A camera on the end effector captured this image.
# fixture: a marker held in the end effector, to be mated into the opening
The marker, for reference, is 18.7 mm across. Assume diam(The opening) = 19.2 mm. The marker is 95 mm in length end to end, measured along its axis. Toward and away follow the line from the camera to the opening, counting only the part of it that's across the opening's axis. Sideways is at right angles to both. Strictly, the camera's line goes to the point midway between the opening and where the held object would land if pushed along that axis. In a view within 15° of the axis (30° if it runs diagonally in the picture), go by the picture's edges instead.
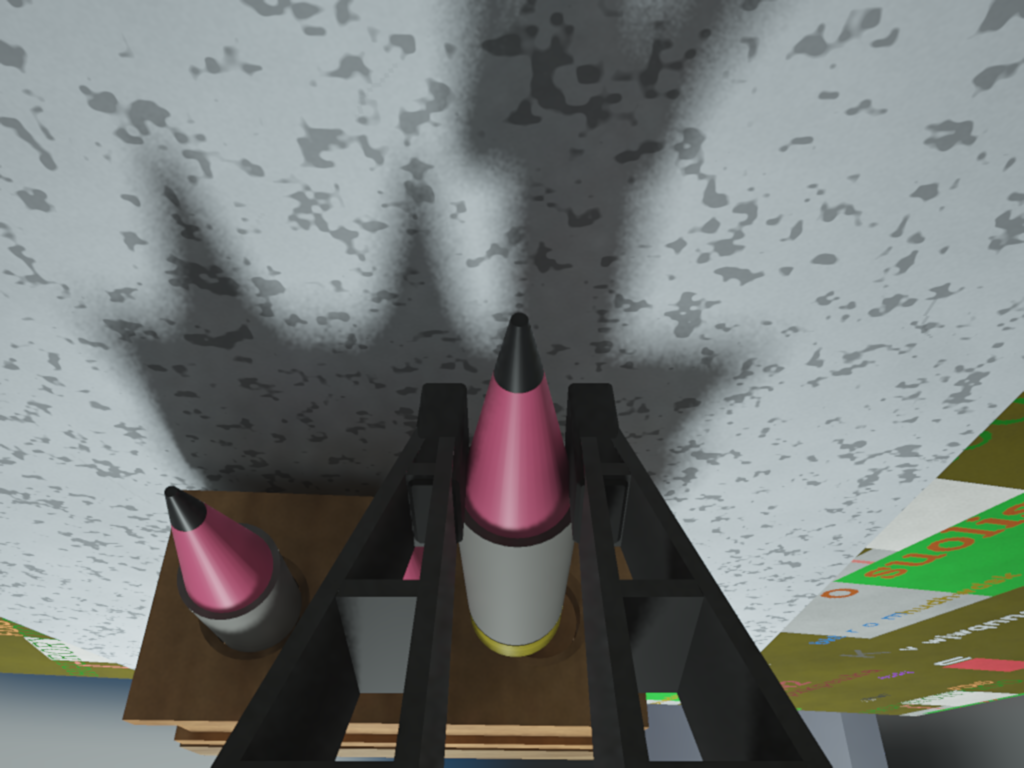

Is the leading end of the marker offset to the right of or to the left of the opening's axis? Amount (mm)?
Left, 4.7 mm
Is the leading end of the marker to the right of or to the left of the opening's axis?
Left
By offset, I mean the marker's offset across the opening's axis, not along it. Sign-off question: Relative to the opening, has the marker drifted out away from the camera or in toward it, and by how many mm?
In toward the camera, 5.3 mm
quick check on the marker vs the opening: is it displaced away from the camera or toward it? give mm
toward the camera, 5.3 mm
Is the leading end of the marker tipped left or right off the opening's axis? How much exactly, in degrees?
Right, 5.8°
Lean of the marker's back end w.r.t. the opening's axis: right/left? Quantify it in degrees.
Left, 5.8°
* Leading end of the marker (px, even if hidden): [515, 611]
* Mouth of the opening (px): [539, 611]
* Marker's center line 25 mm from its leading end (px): [516, 568]
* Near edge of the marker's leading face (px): [499, 649]
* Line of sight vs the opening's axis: 16.4°
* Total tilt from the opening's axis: 5.8°
